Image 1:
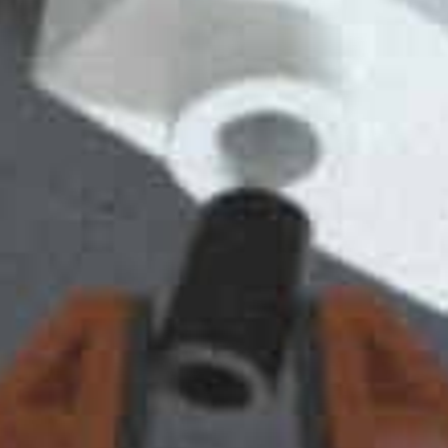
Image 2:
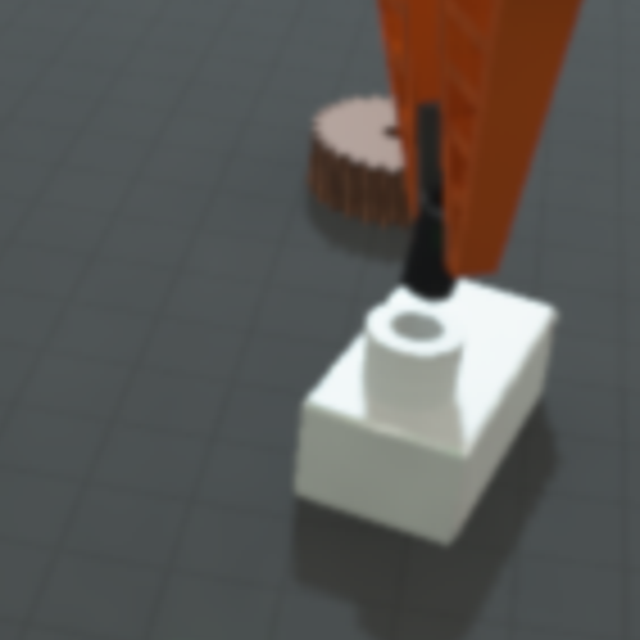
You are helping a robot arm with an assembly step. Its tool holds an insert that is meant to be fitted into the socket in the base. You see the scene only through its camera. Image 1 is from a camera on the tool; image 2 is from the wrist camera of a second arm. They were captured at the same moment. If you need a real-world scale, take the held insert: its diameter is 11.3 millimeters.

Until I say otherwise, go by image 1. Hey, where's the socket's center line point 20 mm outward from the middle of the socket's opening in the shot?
(269, 290)

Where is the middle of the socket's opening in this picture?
(264, 151)

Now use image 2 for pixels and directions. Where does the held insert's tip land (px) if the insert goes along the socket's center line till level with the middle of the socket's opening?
(421, 329)

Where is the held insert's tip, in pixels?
(428, 284)

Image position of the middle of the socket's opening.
(417, 326)

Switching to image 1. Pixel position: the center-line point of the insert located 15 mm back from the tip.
(225, 337)

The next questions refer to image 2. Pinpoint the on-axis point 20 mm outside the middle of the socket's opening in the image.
(430, 239)

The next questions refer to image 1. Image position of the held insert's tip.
(256, 225)

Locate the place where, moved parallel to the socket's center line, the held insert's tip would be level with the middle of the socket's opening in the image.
(255, 156)

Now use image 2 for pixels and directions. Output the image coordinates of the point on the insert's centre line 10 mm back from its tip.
(439, 245)

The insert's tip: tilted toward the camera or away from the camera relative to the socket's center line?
Away

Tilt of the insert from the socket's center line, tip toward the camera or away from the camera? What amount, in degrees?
10° away

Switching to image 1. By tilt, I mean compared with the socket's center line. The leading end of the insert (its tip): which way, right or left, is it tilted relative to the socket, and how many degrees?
Right, 12°

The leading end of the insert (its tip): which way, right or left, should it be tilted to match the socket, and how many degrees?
Left, 12°
